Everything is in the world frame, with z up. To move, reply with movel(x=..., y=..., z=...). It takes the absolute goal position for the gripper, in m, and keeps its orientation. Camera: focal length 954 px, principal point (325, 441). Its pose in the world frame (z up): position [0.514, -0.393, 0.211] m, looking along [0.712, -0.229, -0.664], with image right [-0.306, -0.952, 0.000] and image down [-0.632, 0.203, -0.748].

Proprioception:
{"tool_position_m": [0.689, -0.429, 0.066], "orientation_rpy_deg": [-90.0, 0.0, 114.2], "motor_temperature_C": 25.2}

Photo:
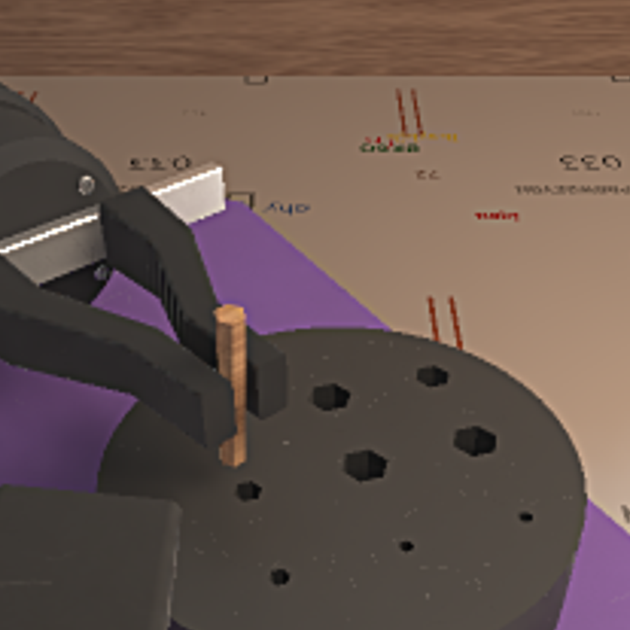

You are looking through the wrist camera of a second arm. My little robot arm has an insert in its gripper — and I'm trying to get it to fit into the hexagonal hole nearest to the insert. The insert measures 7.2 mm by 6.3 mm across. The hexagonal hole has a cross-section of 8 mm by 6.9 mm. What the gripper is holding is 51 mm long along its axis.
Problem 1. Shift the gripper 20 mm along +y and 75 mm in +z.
movel(x=0.689, y=-0.409, z=0.141)

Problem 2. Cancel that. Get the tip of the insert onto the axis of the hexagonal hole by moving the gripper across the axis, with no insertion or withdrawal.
movel(x=0.683, y=-0.431, z=0.066)
